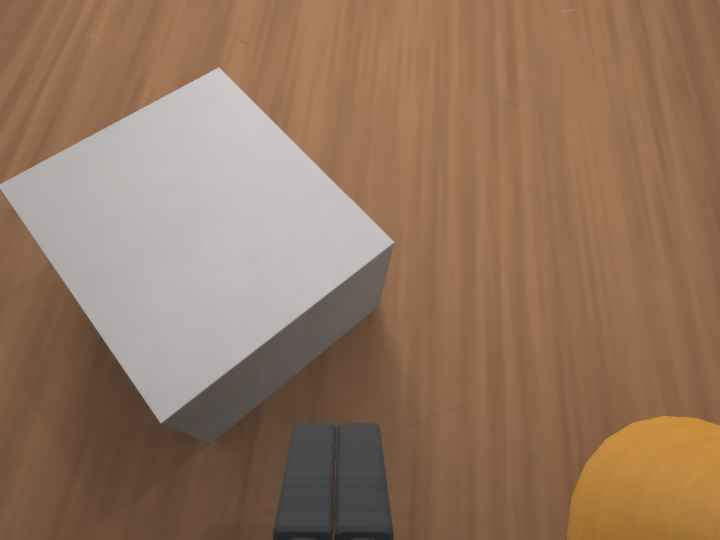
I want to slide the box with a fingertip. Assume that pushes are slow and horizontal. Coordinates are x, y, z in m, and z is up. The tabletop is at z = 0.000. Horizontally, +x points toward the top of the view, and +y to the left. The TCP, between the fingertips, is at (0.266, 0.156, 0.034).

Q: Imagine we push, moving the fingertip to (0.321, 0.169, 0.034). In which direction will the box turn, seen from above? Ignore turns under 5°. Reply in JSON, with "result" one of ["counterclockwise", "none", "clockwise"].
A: {"result": "counterclockwise"}
